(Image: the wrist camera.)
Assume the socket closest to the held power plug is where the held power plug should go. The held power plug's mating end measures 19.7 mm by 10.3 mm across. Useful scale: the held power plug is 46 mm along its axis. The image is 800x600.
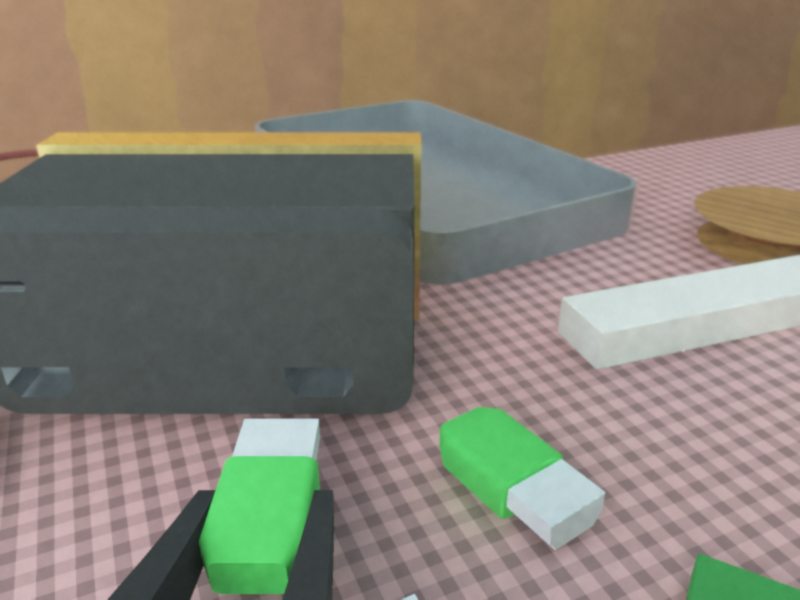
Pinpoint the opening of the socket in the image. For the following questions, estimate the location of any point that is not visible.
(319, 382)
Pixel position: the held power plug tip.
(283, 433)
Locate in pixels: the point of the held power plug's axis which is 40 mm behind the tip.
(254, 554)
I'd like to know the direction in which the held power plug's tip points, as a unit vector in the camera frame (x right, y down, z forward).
[0.00, -0.48, 0.88]
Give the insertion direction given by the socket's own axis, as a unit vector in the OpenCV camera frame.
[0.00, -0.48, 0.88]
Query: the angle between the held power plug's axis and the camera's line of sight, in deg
41°
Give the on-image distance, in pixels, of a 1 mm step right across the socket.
3.3
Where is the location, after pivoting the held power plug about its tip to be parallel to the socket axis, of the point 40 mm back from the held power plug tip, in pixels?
(254, 554)
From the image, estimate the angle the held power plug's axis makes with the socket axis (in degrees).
0°
